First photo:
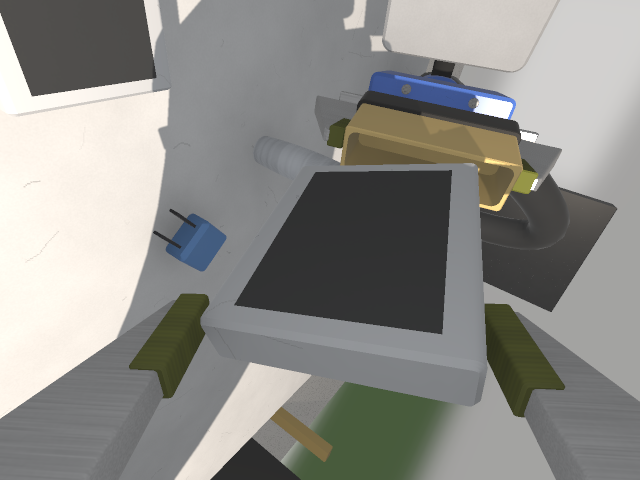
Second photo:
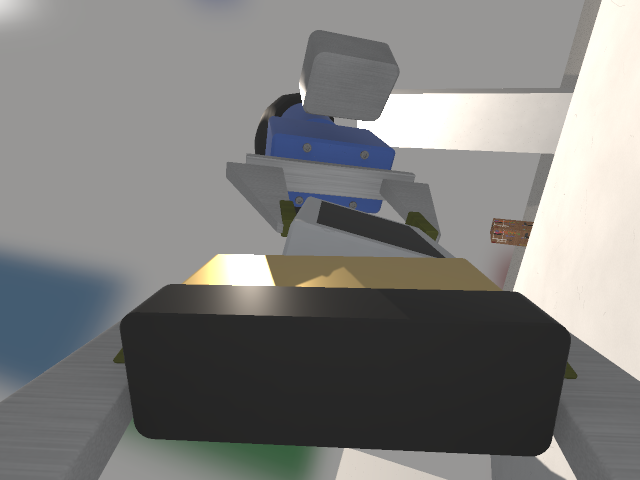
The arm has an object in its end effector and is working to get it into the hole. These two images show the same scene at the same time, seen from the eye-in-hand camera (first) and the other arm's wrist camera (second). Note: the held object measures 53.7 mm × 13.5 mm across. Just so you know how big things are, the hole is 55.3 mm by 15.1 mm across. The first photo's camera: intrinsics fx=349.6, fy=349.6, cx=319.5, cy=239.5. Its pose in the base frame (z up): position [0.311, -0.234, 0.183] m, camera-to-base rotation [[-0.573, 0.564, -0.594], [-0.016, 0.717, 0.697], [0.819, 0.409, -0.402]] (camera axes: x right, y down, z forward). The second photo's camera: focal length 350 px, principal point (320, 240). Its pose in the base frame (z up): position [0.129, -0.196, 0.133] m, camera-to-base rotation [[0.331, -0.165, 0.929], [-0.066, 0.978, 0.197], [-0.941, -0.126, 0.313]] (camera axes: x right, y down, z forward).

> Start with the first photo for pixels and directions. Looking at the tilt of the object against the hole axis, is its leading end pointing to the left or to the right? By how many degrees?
1° left
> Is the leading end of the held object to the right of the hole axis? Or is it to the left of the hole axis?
Left
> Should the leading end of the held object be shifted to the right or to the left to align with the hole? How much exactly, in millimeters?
11 mm right
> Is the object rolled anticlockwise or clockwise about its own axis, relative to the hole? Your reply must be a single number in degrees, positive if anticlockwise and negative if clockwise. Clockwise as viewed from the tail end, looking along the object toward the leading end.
16
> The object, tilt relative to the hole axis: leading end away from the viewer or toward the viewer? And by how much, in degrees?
1° toward
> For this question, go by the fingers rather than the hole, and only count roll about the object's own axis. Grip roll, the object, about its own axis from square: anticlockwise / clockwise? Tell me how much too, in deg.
9° anticlockwise
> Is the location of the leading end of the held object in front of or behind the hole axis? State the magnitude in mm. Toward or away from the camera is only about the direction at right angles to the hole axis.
1 mm in front
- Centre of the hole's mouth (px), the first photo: (423, 169)
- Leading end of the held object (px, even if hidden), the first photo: (383, 182)
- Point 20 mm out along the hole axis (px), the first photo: (416, 200)
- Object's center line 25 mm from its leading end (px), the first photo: (367, 231)
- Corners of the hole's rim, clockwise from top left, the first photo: (349, 130), (517, 170), (496, 208), (343, 169)
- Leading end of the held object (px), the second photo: (378, 269)
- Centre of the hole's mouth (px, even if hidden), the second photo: (338, 292)
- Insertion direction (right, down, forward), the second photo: [-0.06, 0.24, -0.97]
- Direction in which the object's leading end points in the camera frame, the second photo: [-0.03, 0.23, -0.97]
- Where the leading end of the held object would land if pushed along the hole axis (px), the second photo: (385, 290)
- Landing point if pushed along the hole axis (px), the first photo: (391, 160)
